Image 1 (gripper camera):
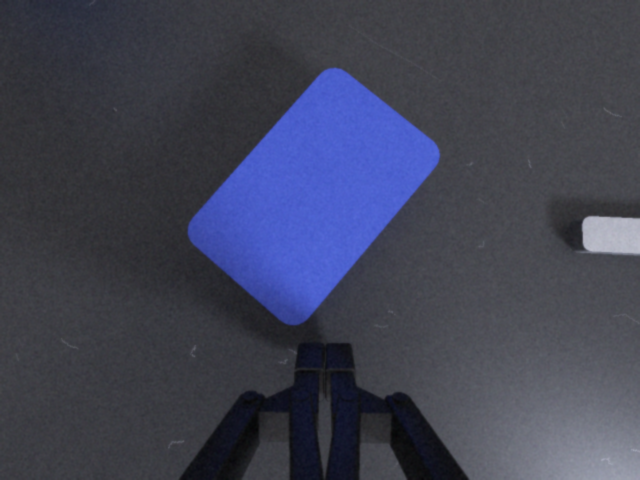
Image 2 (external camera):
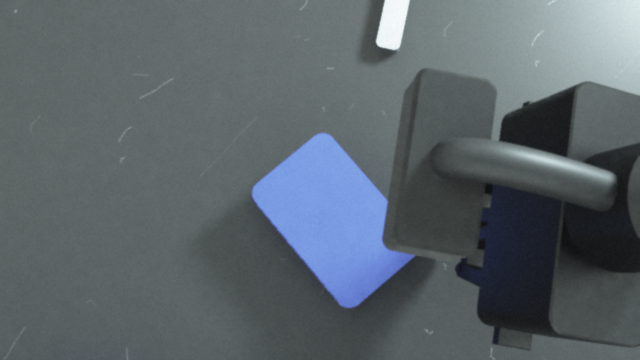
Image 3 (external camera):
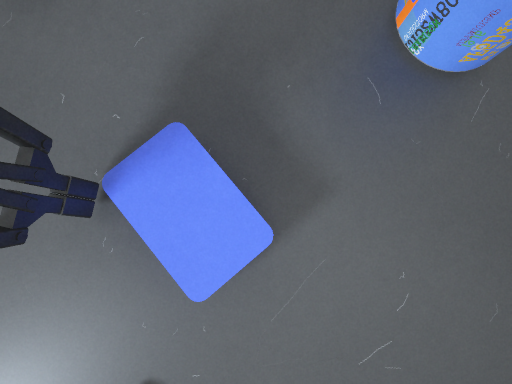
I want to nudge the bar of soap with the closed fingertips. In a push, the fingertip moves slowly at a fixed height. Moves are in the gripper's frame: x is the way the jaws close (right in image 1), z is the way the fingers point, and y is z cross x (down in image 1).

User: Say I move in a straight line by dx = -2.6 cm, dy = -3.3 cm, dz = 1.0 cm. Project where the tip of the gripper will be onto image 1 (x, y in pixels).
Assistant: (262, 270)

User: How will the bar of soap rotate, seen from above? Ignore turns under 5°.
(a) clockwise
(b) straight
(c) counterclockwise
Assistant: a
